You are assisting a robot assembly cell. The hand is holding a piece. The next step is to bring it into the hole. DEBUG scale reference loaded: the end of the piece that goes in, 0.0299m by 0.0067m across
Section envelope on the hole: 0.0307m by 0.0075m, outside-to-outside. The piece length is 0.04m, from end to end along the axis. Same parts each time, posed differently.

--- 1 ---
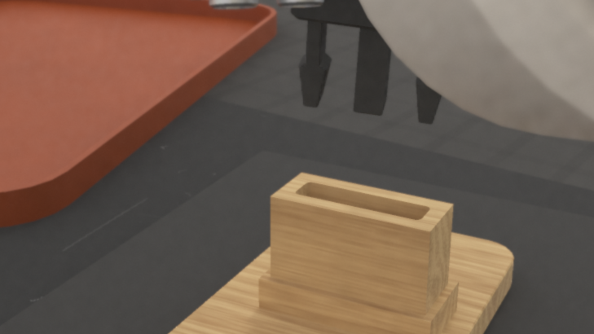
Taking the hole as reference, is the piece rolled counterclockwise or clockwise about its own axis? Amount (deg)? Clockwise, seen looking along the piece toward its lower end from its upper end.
counterclockwise, 15°
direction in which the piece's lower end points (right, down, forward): [-0.10, 0.87, 0.48]

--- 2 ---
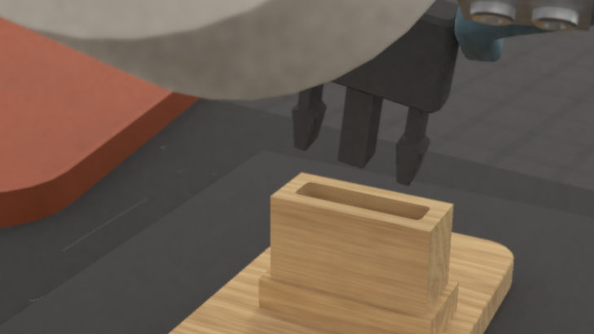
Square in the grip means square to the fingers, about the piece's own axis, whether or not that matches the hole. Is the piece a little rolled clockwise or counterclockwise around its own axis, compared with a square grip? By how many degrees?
clockwise, 9°
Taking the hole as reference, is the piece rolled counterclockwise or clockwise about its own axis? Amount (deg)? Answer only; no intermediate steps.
counterclockwise, 2°
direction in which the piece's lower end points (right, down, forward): [-0.14, 0.83, 0.53]

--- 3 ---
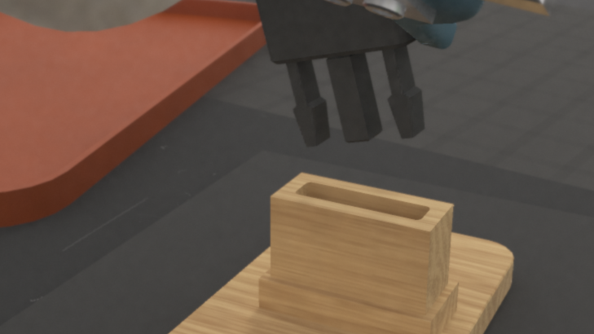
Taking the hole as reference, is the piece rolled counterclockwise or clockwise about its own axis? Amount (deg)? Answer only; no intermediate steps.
clockwise, 3°
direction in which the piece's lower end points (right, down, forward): [0.21, 0.95, 0.22]

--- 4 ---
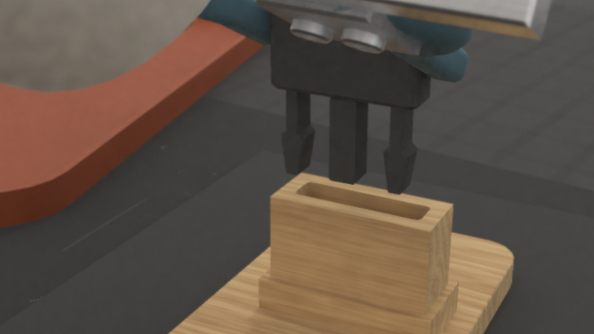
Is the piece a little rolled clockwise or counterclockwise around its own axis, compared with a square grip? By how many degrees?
counterclockwise, 7°
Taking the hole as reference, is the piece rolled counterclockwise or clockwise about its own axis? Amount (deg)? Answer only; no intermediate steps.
counterclockwise, 1°
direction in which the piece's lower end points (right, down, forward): [-0.04, 0.94, 0.33]

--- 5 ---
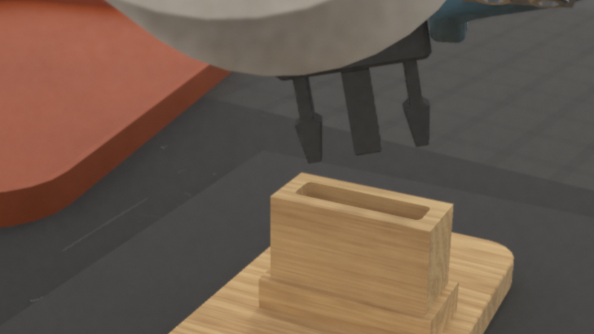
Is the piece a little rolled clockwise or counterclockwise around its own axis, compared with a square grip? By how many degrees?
counterclockwise, 7°
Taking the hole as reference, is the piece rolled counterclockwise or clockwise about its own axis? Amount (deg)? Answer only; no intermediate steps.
counterclockwise, 25°
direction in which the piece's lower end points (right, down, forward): [0.14, 0.95, 0.27]

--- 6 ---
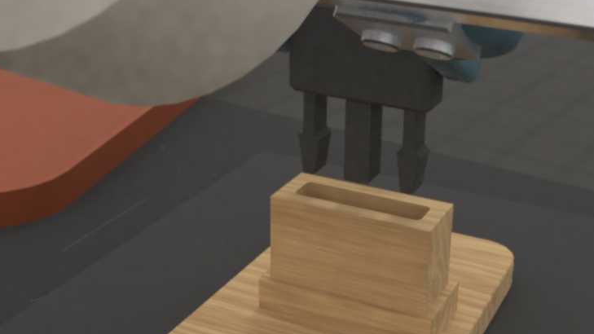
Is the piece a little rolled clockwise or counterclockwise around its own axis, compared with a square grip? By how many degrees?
0°
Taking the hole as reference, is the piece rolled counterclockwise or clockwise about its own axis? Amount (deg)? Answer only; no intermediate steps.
0°
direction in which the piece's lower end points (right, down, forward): [-0.05, 0.94, 0.33]

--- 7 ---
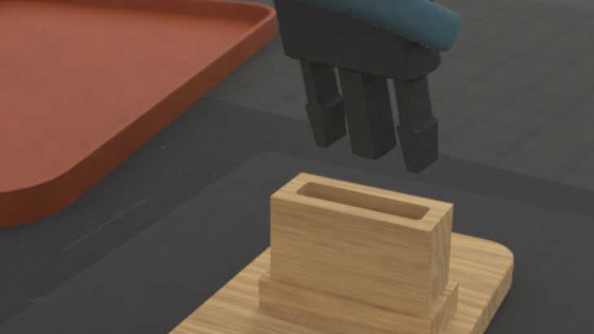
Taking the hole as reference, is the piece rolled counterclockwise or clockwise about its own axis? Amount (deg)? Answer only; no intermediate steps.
clockwise, 17°
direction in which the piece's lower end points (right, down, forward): [0.13, 0.89, 0.43]

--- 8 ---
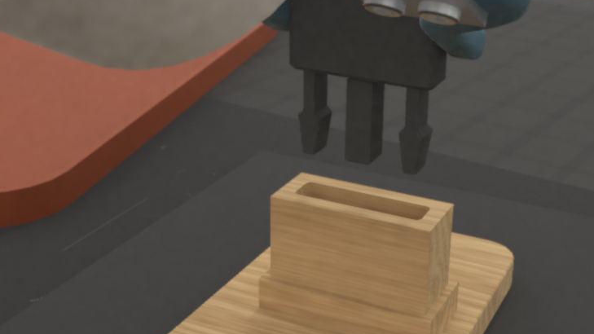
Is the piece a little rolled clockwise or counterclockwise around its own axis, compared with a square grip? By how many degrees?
0°
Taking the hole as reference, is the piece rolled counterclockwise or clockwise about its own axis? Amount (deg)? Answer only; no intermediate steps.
0°
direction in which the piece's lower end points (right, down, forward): [-0.05, 0.94, 0.33]
